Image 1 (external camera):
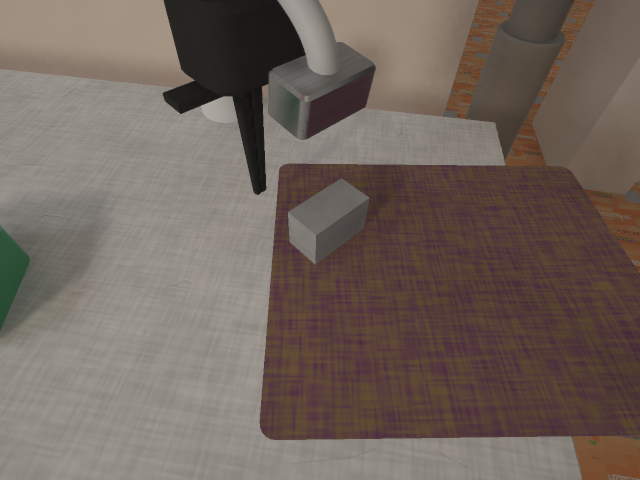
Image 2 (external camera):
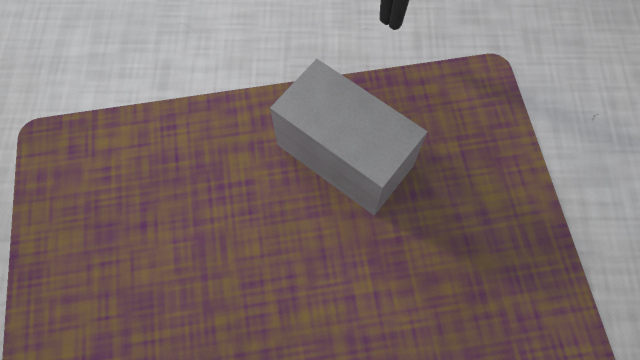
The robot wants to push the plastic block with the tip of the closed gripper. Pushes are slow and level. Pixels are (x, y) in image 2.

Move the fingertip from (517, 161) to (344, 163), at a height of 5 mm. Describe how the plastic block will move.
It slides, and turns clockwise by about 30° (seen from above).
